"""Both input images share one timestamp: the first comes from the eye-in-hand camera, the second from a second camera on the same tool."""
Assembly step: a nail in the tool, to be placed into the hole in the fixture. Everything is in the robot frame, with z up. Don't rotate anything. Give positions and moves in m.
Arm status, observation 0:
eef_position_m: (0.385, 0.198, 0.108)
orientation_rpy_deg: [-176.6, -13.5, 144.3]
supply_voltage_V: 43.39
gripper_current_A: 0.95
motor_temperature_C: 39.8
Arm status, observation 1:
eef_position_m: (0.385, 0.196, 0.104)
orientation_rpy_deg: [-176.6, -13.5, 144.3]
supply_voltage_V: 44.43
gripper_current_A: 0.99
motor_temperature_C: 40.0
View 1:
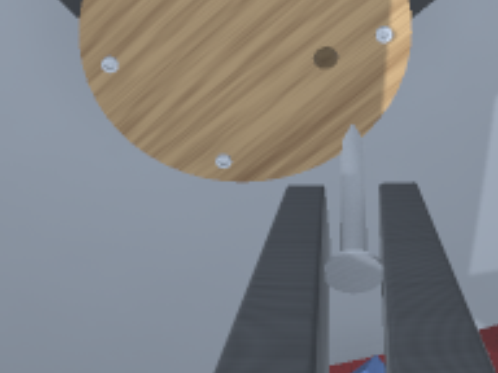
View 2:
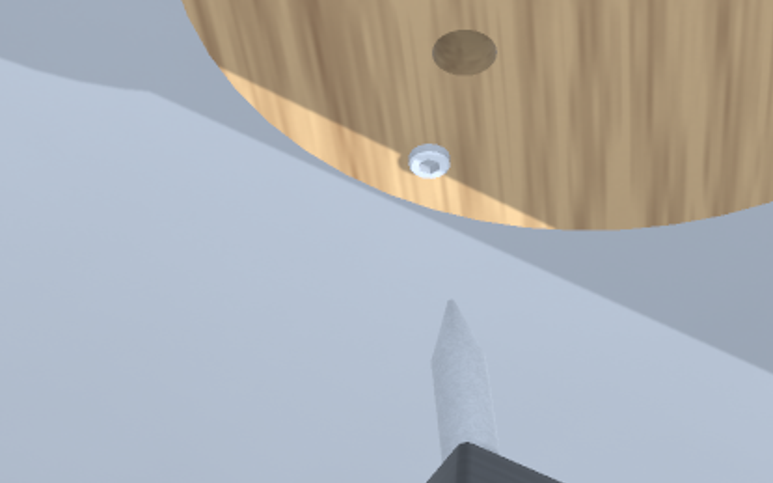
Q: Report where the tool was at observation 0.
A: (0.385, 0.198, 0.108)

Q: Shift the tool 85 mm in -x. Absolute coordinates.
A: (0.300, 0.196, 0.104)
